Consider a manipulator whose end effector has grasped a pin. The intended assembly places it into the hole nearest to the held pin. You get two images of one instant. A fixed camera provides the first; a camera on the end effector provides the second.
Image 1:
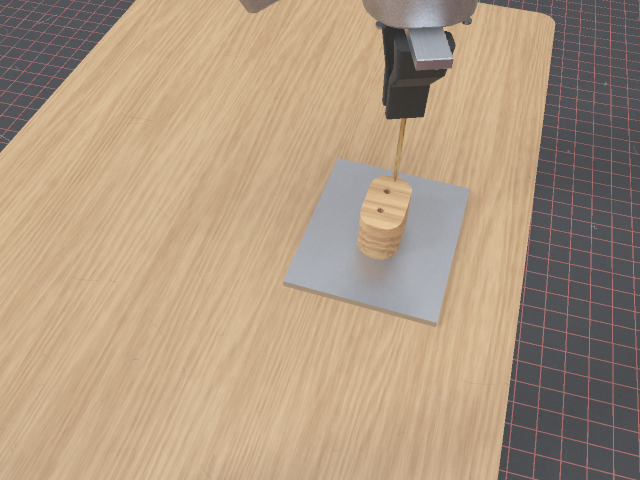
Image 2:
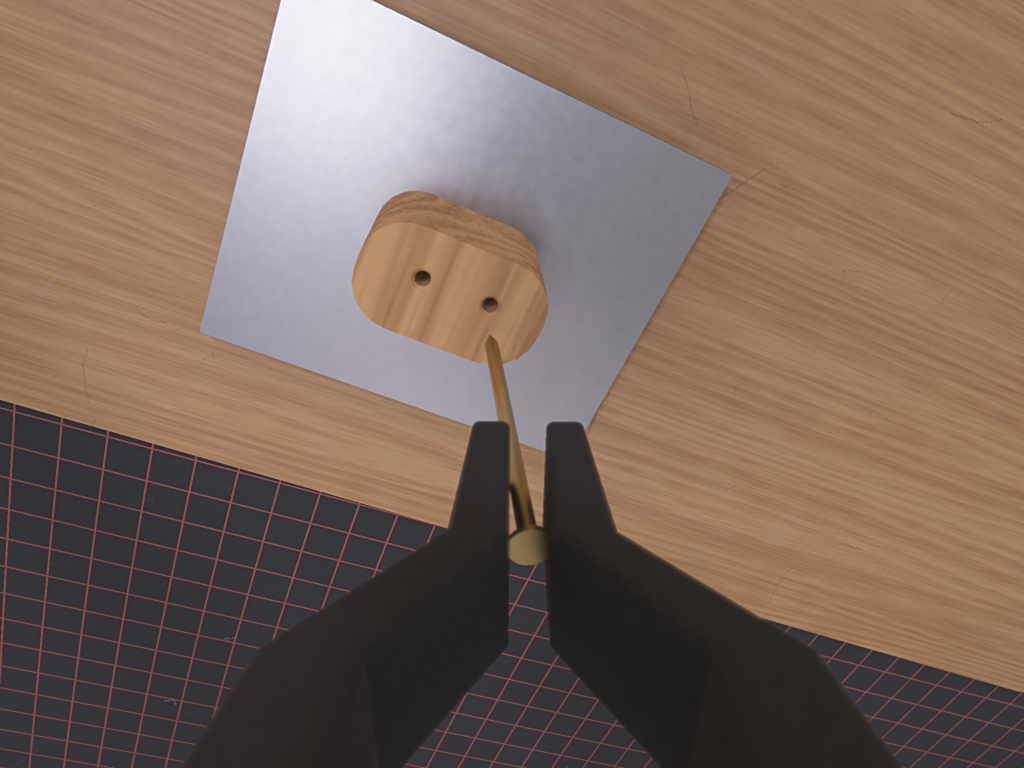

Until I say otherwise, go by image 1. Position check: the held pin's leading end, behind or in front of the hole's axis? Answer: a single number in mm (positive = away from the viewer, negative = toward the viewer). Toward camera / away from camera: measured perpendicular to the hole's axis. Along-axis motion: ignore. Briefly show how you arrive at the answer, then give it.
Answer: Image 1: tip at (394, 181), hole at (387, 190)
Image 2: tip at (490, 335), hole at (490, 306)
Let g be the gap along the axis, d the offset away from image 1's camera, and s the offset to the right in image 1
s ≈ 3.7 mm
In image 1 it looks 6.3 mm out along the axis: 0.7 g + 0.72 d = 6.3
In image 2 it looks -0.3 mm across the axis (right is positive): 0.96 d - 0.28 s = -0.3
Solving: g = 8.2 mm, d = 0.8 mm
So: 0.8
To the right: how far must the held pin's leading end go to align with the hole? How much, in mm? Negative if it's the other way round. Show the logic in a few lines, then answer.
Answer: Tip at (394, 181), hole at (387, 190)
Gap along the axis ≈ 8.3 mm
Pushed straight in, it lands at (393, 190)
Its miss has a component of 5.9 px to the right
Scale that way ≈ 1.58 px/mm
Offset = 5.9 / 1.58 = 3.7 mm
So: -3.7
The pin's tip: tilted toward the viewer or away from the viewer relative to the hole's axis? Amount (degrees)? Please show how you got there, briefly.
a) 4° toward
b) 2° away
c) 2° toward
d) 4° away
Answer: Tip at (394, 181)
30 mm back along its center line: (400, 143)
If it were straight, that would be at (399, 145)
The difference has a component of 2.5 px away from the viewer
At about 1.15 px/mm, that's 2.5 / 1.15 = 2.2 mm
Its tail end leans asin(2.2 / 30) = 4° that way, so its tip points toward the viewer
So: a
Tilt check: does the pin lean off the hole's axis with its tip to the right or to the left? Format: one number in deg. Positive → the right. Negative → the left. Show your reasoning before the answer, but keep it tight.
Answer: Tip at (394, 181)
30 mm back along its center line: (400, 143)
If it were straight, that would be at (399, 145)
The difference has a component of 0.2 px to the right
At about 1.7 px/mm, that's 0.2 / 1.7 = 0.1 mm
Its tail end leans asin(0.1 / 30) = 0° that way
So: 0
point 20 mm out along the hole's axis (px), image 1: (390, 168)
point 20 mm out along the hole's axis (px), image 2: (491, 342)
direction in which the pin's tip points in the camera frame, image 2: [-0.11, -0.50, 0.86]
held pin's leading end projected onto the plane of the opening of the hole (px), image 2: (489, 321)
